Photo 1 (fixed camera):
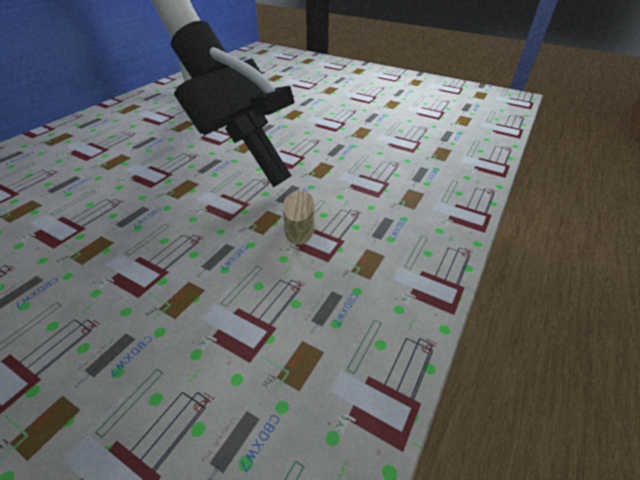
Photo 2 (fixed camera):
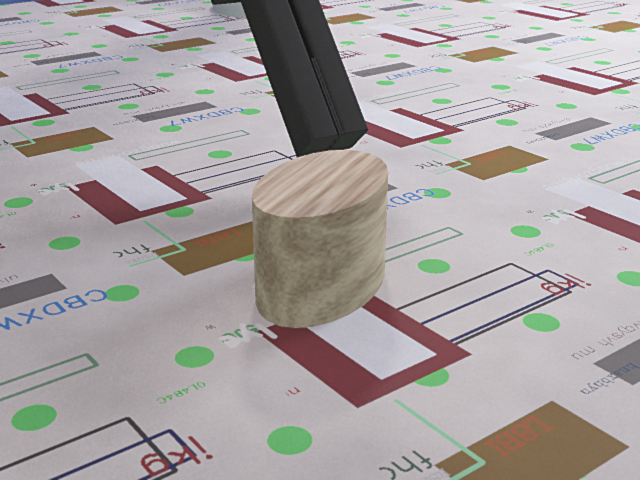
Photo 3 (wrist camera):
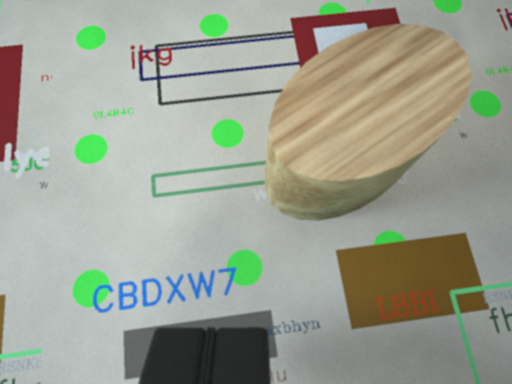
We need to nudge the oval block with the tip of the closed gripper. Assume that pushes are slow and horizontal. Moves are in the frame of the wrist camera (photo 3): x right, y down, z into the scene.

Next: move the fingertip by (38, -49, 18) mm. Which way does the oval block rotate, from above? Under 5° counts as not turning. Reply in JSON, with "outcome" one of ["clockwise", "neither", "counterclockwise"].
{"outcome": "neither"}
